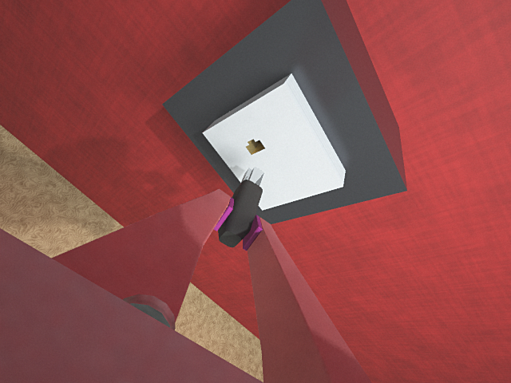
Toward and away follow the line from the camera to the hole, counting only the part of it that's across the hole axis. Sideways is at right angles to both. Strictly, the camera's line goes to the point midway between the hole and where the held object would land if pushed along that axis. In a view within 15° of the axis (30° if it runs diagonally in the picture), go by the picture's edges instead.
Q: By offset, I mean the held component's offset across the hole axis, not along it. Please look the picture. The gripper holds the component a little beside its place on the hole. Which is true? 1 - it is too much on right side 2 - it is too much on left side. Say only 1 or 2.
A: 1
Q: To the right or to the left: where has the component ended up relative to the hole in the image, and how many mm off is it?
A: To the right, 8.5 mm
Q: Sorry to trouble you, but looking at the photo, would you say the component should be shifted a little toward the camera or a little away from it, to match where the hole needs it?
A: toward
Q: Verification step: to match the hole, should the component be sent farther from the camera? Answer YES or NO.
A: NO
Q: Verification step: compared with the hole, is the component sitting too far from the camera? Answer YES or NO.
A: YES
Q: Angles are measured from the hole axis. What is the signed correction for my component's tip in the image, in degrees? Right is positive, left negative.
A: 5°
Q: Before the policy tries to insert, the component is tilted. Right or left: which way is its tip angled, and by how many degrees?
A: Left, 5 degrees
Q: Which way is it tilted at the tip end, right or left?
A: left
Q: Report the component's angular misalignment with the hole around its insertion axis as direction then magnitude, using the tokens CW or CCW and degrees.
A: CCW 23
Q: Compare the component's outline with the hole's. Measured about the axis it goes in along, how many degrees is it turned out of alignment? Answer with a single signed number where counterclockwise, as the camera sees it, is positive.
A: +23 degrees
